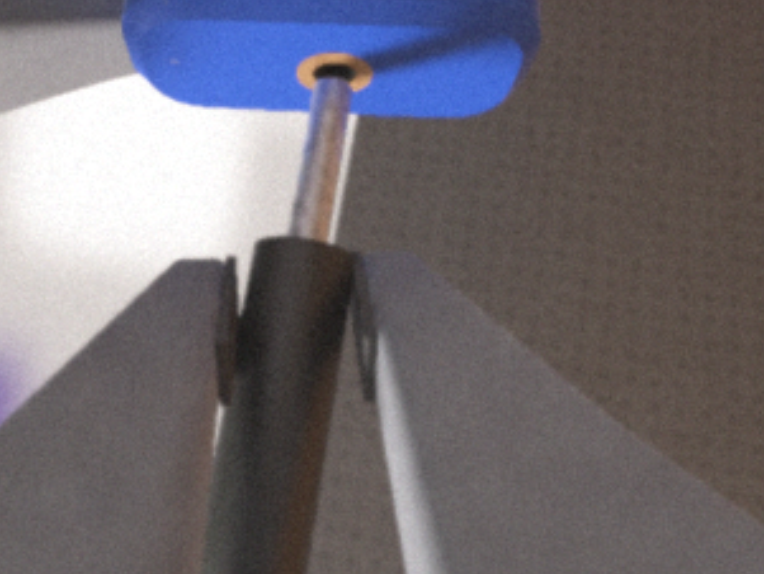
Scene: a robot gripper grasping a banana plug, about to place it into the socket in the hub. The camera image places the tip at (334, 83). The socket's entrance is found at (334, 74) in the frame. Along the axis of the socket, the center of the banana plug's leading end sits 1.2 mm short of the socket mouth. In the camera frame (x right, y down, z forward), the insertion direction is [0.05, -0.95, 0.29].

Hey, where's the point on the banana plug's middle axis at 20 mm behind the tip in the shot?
(301, 274)
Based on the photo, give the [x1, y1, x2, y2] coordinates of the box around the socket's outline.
[312, 61, 356, 85]
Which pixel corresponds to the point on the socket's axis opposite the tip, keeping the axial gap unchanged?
(334, 84)
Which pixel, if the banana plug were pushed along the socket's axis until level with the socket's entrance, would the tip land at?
(334, 73)
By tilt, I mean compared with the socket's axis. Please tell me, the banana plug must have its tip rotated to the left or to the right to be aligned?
To the left.
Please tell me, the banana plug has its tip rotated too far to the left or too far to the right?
Too far to the right.
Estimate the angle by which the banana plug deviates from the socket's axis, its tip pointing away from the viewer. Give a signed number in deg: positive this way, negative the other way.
-2
